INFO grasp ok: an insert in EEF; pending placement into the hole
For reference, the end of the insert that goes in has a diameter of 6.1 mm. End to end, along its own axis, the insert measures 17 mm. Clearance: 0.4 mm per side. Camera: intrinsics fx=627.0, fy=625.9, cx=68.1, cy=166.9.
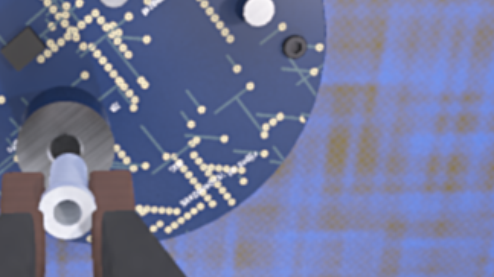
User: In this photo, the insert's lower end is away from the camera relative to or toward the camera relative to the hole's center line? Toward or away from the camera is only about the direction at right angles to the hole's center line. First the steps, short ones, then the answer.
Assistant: Tip at [68, 170], hole at [65, 150]
Gap along the axis ≈ 29.7 mm
Pushed straight in, it lands at [67, 124]
Its miss has a component of 26.0 px toward the camera
Scale that way ≈ 4.45 px/mm
Offset = 26.0 / 4.45 = 5.8 mm
=> toward

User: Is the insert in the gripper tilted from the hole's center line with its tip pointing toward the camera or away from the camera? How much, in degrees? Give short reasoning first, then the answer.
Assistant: If it were straight, the insert would be seen about 20° from end-on
It's seen about 21° from end-on
Its back end leans 21 - 20 = 1° away from the camera, so its tip points toward the camera
=> toward, 1°

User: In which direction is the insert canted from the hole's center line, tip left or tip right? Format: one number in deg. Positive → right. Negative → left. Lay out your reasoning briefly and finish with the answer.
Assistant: Tip at [68, 170]
10 mm back along its center line: [68, 193]
If it were straight, that would be at [69, 192]
The difference has a component of 1.4 px left
At about 6.5 px/mm, that's 1.4 / 6.5 = 0.2 mm
Its back end leans asin(0.2 / 10) = 1° that way, so its tip points right
=> 1

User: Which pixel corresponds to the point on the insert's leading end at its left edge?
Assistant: [50, 171]

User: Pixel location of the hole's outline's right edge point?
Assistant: [81, 149]

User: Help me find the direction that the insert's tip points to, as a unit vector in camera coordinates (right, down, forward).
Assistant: [0.01, -0.35, 0.94]
